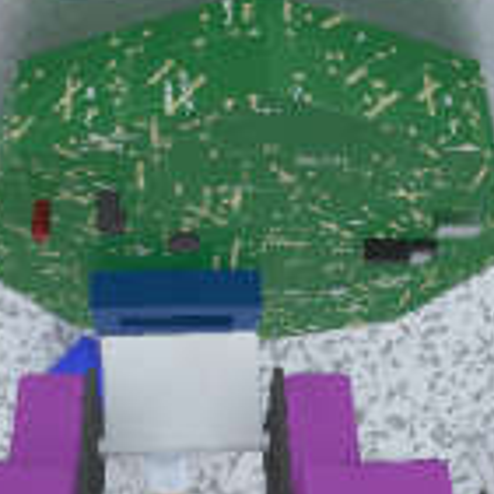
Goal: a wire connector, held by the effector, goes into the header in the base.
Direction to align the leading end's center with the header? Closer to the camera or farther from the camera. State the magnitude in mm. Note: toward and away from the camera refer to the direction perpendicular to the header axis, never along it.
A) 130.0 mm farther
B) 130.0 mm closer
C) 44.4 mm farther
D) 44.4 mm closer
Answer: C

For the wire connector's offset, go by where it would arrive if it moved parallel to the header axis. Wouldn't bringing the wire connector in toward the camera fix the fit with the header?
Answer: No

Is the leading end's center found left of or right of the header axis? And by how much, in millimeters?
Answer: Right, 0.6 mm

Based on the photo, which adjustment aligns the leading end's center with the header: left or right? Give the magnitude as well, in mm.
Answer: Left, 0.6 mm

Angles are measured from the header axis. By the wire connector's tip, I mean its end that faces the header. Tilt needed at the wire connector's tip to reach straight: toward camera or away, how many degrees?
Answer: Away, 4°

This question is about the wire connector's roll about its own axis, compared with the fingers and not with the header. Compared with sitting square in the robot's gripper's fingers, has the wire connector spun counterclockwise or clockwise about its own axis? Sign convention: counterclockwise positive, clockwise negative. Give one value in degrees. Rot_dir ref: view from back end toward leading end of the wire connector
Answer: -1

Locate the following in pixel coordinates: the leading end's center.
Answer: (179, 339)

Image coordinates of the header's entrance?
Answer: (176, 322)

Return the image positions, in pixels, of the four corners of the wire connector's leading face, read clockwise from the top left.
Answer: (101, 336), (258, 330), (254, 341), (104, 347)

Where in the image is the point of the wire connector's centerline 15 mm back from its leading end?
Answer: (183, 434)

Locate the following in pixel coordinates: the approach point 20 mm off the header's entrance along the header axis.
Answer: (177, 413)

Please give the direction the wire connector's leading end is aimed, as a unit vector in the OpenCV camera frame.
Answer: [-0.04, -0.96, 0.27]

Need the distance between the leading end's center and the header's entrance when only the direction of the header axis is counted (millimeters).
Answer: 19.0 mm

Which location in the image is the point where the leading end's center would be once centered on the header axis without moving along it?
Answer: (177, 408)

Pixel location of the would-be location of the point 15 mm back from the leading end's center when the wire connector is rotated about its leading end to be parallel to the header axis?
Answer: (181, 432)

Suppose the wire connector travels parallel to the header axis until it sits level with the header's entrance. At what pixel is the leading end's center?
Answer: (178, 229)
